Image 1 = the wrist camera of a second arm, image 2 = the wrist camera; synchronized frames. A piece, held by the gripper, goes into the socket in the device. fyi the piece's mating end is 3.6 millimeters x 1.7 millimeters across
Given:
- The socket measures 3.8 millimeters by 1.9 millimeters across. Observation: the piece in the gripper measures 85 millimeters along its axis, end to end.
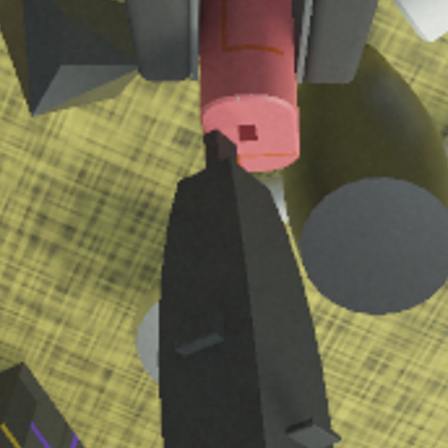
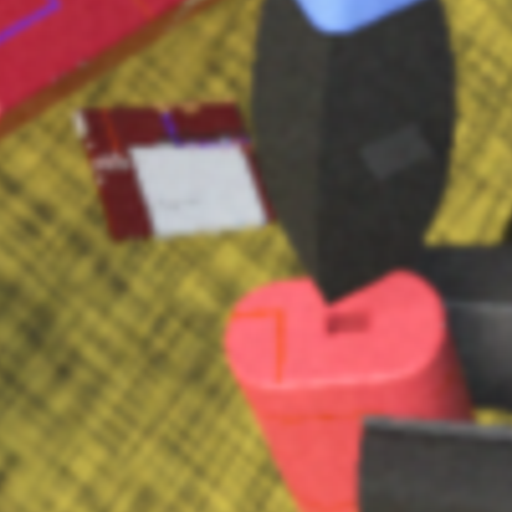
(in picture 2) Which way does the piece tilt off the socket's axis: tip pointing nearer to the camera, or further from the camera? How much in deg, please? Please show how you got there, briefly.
Tip at [345, 287]
30 mm back along its center line: [353, 100]
If it were straight, that would be at [266, 71]
The difference has a component of 51.0 px nearer to the camera
At about 11.49 px/mm, that's 51.0 / 11.49 = 4.4 mm
Its rear end leans asin(4.4 / 30) = 8° that way, so its tip points further from the camera
=> further, 8°

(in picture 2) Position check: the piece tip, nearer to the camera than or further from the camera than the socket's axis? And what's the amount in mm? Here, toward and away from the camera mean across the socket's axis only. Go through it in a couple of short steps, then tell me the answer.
Picture 2: tip at [345, 287], socket at [348, 322]
Picture 1: tip at [219, 139], socket at [247, 133]
Let g be the gap along the axis, d the offset away from picture 2's camera, and s the offset to the right in picture 2
s ≈ 0.8 mm
In picture 2 it looks 2.6 mm out along the axis: 0.51 g + 0.86 d = 2.6
In picture 1 it looks 0.6 mm out along the axis: 0.9 g + 0.16 d - 0.4 s = 0.6
Solving: g = 0.5 mm, d = 2.7 mm
=> further, 2.7 mm

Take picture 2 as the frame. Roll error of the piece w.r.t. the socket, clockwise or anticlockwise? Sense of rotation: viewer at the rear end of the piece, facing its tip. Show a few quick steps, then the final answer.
Across its tip, its midline runs from [326, 297] to [365, 278]
Matched to the socket, that would run from [323, 287] to [367, 288]
So it's rolled about 28° anticlockwise
=> anticlockwise

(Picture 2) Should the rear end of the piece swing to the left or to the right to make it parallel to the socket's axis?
left

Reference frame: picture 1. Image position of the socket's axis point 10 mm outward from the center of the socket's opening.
[249, 226]

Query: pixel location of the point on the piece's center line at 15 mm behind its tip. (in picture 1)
[232, 269]

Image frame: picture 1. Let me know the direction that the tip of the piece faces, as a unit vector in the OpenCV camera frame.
[-0.07, -0.72, 0.69]

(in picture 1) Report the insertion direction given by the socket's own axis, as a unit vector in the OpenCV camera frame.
[0.00, -0.85, 0.52]

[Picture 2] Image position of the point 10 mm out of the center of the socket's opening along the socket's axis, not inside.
[324, 257]

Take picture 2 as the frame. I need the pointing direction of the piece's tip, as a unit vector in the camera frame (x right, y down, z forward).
[0.02, 0.62, 0.78]

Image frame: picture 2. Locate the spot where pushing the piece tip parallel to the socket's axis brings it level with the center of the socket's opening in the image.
[347, 291]

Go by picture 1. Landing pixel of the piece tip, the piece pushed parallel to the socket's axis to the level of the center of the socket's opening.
[219, 134]

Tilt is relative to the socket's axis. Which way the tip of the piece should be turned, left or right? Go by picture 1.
It should be turned to the right.

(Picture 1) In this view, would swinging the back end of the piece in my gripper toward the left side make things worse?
No

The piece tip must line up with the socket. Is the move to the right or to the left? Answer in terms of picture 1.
right
